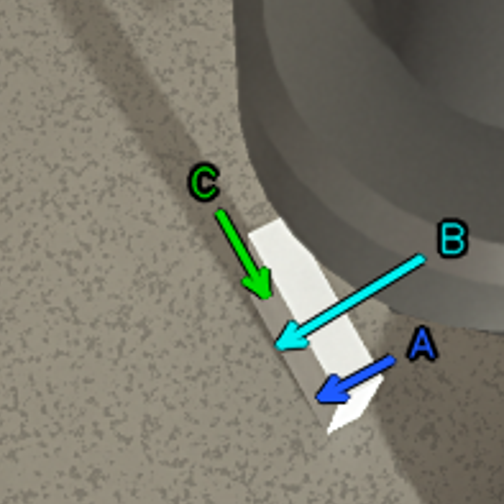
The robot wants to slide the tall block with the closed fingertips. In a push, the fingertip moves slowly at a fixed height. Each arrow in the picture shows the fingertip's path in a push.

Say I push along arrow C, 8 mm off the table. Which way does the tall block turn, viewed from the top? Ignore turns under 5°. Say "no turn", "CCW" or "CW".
no turn
